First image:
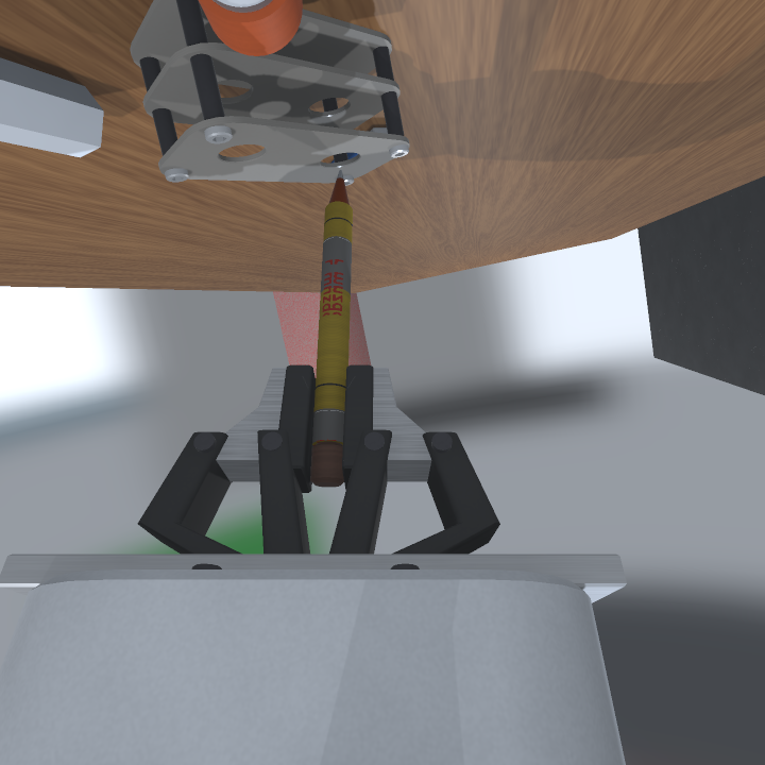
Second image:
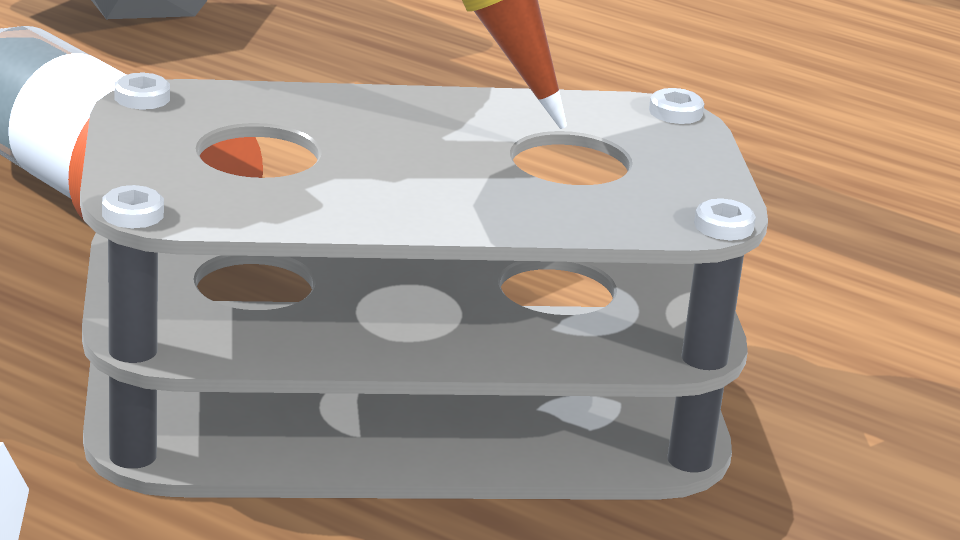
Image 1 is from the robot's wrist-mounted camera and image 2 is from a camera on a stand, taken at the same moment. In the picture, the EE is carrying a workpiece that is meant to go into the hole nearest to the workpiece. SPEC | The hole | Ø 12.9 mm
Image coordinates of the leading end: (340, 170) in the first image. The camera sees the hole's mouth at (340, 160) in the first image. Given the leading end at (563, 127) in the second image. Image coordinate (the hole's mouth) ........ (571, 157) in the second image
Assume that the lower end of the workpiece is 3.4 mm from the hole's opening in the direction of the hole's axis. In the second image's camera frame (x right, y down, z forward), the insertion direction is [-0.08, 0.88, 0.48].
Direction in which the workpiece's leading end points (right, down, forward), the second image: [0.42, 0.88, 0.24]
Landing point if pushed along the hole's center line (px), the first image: (338, 159)
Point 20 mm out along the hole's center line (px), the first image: (353, 224)
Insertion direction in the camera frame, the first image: [-0.19, -0.97, -0.13]

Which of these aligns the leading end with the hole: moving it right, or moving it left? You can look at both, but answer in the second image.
Right
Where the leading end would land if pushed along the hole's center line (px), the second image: (560, 155)

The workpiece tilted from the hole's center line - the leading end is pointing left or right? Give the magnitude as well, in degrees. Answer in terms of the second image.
30° right

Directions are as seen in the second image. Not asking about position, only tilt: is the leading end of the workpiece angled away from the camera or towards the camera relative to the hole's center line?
Towards

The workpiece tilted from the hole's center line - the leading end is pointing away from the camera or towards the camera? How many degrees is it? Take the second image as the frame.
11° towards

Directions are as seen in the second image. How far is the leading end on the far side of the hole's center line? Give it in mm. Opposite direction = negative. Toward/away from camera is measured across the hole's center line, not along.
0.3
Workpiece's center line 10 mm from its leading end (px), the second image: (525, 44)

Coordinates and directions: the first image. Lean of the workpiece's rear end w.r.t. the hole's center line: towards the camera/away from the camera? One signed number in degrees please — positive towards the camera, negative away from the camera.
30

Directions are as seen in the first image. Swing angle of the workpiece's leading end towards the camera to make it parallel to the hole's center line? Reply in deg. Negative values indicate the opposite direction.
30
